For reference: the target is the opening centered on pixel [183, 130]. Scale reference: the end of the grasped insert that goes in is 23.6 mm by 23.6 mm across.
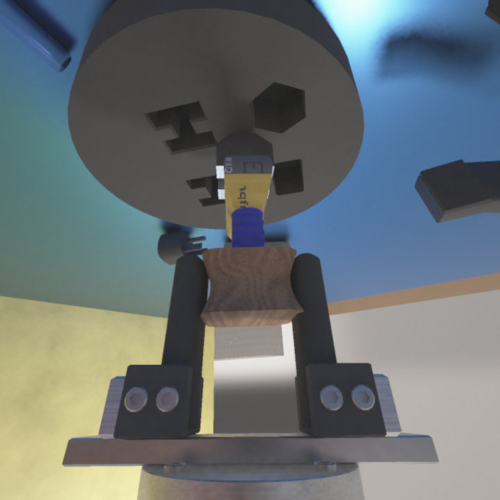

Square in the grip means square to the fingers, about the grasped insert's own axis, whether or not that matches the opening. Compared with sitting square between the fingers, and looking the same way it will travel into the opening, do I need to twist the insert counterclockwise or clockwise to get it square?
counterclockwise

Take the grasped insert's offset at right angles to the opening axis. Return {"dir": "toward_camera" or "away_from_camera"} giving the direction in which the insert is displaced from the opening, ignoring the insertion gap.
{"dir": "away_from_camera"}

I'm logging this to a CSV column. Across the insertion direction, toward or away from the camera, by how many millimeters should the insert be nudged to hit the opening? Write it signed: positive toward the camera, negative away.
2.4

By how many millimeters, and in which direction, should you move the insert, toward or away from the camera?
2.4 mm toward the camera

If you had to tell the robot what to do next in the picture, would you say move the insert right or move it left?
I'd say move it left.

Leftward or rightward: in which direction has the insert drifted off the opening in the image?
Rightward

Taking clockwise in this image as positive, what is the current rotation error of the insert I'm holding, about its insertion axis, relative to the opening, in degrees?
+16°

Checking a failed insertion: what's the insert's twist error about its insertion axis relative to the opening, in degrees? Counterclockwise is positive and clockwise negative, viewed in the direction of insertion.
-16°

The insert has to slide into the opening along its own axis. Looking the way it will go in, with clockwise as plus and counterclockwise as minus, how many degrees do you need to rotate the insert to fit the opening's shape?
-16°
